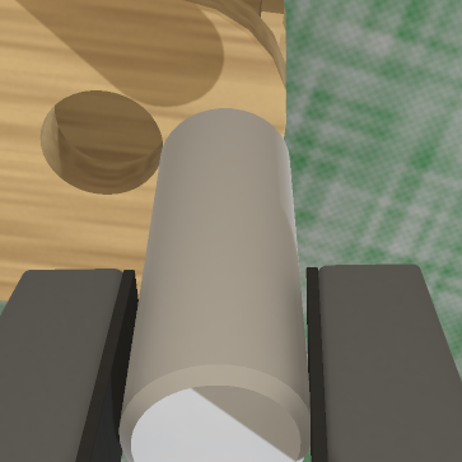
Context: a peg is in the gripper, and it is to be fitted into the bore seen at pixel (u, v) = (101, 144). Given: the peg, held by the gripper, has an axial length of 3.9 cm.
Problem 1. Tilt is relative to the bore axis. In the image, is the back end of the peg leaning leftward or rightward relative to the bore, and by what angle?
Rightward, 3°
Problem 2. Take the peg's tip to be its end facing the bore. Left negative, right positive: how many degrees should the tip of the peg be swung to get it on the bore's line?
3°
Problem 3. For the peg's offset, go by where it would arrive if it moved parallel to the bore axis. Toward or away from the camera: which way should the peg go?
Away from the camera
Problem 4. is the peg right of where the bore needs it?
yes
